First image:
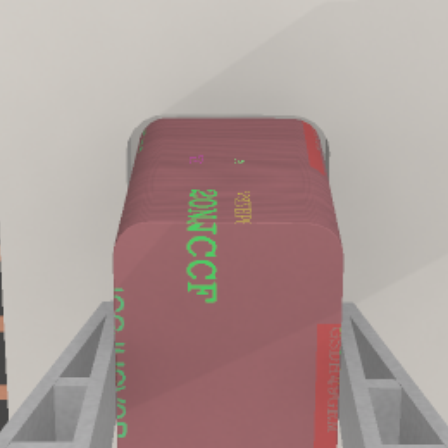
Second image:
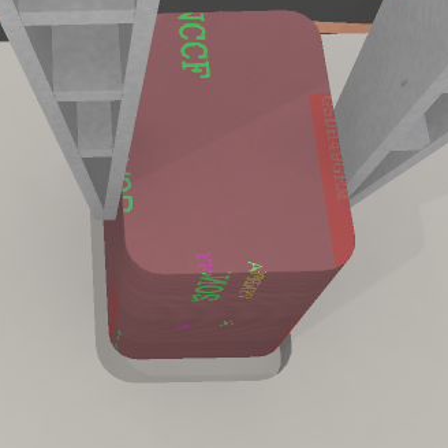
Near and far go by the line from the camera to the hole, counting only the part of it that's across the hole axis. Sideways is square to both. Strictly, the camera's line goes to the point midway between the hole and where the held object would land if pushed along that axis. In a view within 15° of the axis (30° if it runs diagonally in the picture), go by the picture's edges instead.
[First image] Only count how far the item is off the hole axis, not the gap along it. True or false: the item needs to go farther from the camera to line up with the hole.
True
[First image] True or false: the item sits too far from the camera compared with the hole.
False
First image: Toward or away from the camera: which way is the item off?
Toward the camera
